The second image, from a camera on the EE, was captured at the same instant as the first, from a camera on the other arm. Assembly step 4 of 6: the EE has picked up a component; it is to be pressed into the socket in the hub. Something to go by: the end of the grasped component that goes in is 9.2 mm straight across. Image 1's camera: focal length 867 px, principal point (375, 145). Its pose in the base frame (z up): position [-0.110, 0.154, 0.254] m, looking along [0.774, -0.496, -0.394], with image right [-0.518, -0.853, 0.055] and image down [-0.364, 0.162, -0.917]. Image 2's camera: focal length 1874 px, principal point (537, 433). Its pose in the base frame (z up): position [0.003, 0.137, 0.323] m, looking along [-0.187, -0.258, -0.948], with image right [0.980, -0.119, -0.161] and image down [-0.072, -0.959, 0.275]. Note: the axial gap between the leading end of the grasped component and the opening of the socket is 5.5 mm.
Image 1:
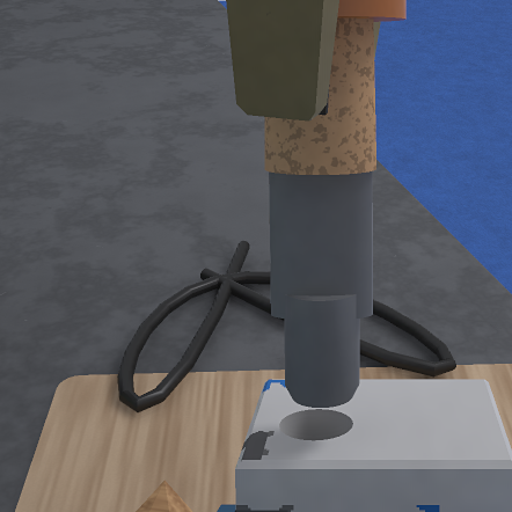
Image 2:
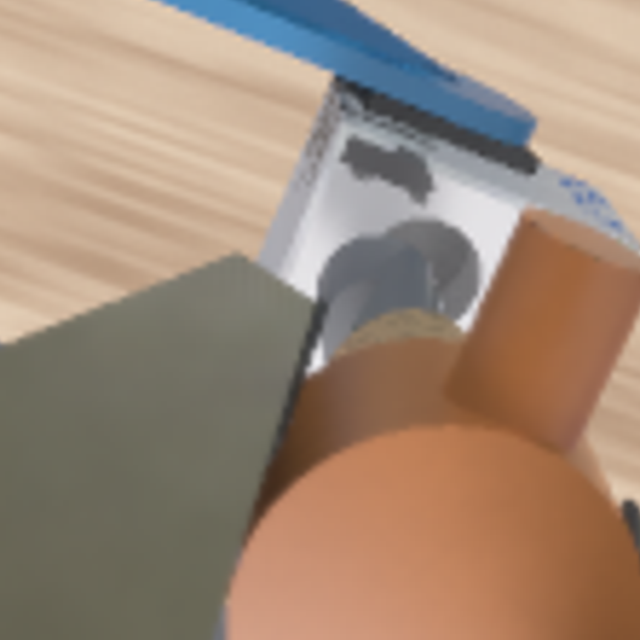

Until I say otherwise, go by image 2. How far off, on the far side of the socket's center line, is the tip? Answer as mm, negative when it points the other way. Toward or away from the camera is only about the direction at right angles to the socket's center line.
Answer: -1.6
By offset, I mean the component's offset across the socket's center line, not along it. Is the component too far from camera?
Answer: No
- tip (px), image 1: (322, 395)
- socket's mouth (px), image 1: (316, 424)
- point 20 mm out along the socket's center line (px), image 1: (314, 271)
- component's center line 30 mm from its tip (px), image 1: (320, 153)
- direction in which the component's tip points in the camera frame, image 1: [0.00, 0.99, 0.11]
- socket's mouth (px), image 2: (423, 275)
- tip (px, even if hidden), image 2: (375, 287)
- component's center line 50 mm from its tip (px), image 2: (425, 547)
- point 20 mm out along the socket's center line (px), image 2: (445, 351)
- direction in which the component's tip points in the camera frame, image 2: [-0.13, -0.34, 0.93]
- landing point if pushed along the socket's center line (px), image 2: (371, 268)
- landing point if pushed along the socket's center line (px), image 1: (322, 438)
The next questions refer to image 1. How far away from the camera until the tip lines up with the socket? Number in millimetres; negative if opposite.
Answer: 4.2
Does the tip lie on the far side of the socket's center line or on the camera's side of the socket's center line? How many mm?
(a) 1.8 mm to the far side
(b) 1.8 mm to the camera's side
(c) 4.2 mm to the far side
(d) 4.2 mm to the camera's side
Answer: d
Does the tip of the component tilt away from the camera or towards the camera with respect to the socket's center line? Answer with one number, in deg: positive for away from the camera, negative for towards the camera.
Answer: 0
